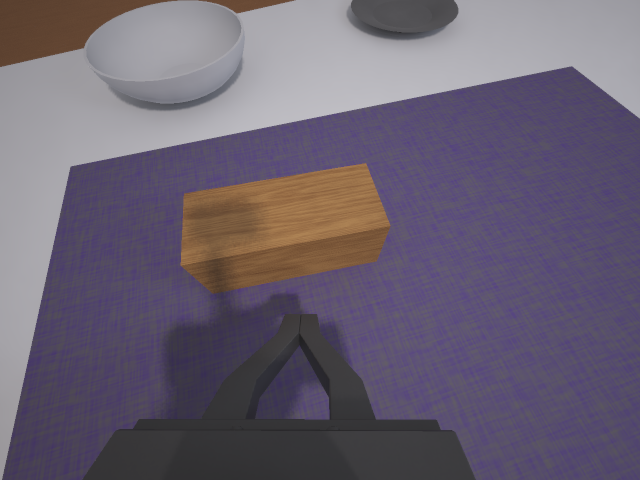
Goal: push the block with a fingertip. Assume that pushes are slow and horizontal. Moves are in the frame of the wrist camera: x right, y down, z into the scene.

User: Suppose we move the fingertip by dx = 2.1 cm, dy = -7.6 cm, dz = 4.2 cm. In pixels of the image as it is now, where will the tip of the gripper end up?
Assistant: (331, 205)

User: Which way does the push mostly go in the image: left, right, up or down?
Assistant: up

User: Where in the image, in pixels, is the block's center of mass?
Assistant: (287, 230)

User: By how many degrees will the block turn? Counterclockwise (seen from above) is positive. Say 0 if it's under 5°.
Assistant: 29

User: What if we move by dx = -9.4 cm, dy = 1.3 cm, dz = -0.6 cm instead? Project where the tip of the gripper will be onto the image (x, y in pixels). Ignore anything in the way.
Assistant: (141, 345)

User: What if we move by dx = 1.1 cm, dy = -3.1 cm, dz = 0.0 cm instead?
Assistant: (319, 270)

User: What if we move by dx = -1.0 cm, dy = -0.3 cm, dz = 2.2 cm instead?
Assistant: (289, 307)

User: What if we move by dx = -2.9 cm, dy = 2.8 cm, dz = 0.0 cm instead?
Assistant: (253, 366)

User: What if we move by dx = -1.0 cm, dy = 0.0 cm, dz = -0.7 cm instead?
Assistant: (284, 323)

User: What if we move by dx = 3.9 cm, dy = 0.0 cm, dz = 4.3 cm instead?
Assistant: (356, 304)

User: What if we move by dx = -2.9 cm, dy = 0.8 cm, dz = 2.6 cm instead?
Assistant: (262, 321)
